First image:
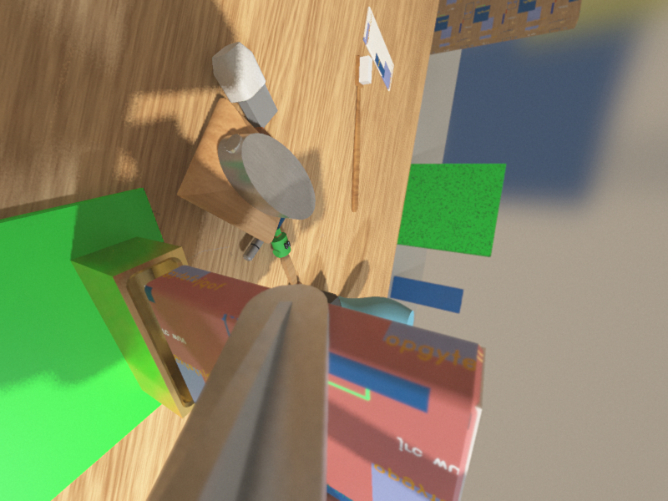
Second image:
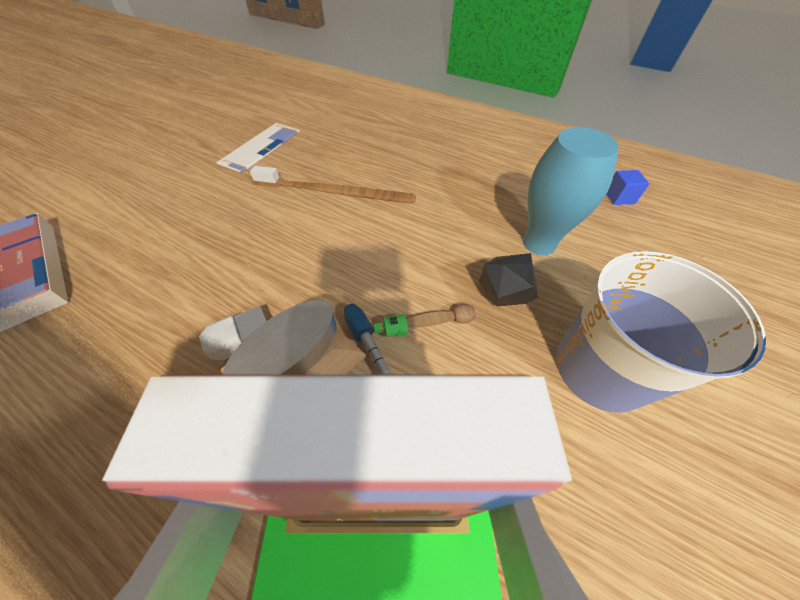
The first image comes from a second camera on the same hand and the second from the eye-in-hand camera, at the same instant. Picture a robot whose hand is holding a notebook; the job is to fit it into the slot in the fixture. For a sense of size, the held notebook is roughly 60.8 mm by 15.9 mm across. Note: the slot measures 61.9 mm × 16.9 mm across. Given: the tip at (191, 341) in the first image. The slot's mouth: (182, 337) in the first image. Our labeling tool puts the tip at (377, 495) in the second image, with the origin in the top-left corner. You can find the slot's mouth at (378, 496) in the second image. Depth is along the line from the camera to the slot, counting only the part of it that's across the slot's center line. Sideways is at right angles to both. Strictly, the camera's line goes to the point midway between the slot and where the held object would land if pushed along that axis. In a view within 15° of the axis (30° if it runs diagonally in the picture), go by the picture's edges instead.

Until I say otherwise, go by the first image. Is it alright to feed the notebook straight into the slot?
Yes. It's lined up and straight, so push it straight in.
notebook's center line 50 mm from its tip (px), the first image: (298, 391)
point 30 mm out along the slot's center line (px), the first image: (236, 363)
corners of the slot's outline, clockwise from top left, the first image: (127, 280), (176, 257), (219, 376), (187, 407)
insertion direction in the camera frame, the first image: [-0.87, -0.15, 0.47]
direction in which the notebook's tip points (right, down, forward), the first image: [-0.87, -0.14, 0.46]
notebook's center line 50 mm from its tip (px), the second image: (366, 474)
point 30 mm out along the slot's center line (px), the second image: (373, 487)
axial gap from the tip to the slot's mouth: 6 mm
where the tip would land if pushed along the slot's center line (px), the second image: (378, 496)
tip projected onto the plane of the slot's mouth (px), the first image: (182, 337)
